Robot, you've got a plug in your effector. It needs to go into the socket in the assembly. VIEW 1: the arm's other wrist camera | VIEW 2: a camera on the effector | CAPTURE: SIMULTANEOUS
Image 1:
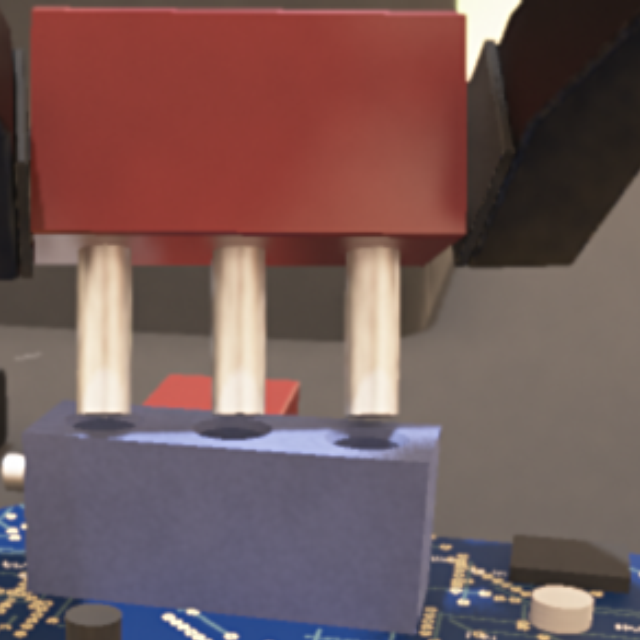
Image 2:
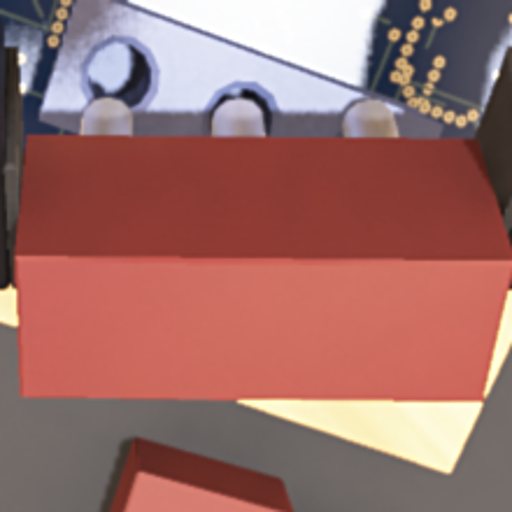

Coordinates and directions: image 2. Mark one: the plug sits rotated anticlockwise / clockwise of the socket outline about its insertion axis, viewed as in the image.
anticlockwise
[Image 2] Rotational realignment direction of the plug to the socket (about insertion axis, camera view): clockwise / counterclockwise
clockwise
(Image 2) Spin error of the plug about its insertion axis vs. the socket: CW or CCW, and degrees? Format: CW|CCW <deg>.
CCW 19
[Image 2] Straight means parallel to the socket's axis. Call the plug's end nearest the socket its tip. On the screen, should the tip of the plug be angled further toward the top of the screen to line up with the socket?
No
